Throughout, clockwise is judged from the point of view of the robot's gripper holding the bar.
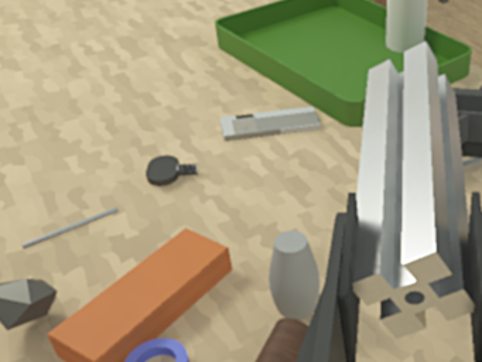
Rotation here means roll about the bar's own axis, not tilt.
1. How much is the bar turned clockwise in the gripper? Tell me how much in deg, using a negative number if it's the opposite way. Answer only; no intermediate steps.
-28

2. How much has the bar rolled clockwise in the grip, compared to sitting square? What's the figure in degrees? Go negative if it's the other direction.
-28
